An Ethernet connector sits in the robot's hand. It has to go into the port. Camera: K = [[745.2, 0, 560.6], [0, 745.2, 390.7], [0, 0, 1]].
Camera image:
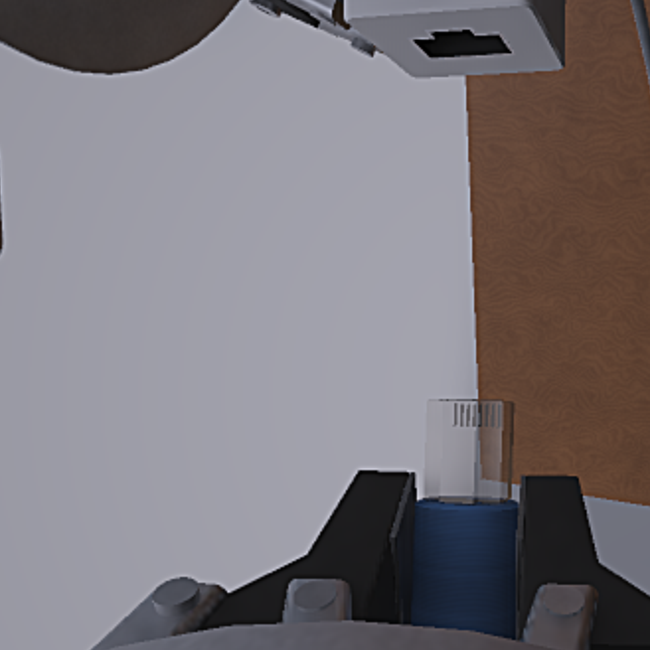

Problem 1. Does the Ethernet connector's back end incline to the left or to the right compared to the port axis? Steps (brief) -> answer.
Tip at (471, 400)
30 mm back along its center line: (464, 602)
If it were straight, that would be at (472, 594)
The difference has a component of 7.6 px to the left
At about 6.69 px/mm, that's 7.6 / 6.69 = 1.1 mm
Its back end leans asin(1.1 / 30) = 2° that way, so its tip points to the right
Final answer: Left

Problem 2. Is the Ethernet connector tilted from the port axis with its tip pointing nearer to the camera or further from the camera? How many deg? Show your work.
Tip at (471, 400)
30 mm back along its center line: (464, 602)
If it were straight, that would be at (472, 594)
The difference has a component of 9.3 px nearer to the camera
At about 2.44 px/mm, that's 9.3 / 2.44 = 3.8 mm
Its back end leans asin(3.8 / 30) = 7° that way, so its tip points further from the camera
Final answer: Further, 7 deg

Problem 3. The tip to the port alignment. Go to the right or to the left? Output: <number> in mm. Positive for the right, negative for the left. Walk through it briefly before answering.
Tip at (471, 400), port at (463, 46)
Gap along the axis ≈ 50.2 mm
Pushed straight in, it lands at (469, 52)
Its miss has a component of 6.3 px to the right
Scale that way ≈ 7.11 px/mm
Offset = 6.3 / 7.11 = 0.9 mm
Final answer: -0.9

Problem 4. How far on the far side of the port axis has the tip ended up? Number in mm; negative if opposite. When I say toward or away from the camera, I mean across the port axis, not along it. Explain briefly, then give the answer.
Tip at (471, 400), port at (463, 46)
Gap along the axis ≈ 50.2 mm
Pushed straight in, it lands at (469, 52)
Its miss has a component of 5.5 px further from the camera
Scale that way ≈ 2.54 px/mm
Offset = 5.5 / 2.54 = 2.2 mm
Final answer: 2.2

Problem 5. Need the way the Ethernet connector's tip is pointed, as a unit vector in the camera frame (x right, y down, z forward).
[0.03, -1.00, 0.04]

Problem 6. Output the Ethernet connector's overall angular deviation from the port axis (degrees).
8 deg
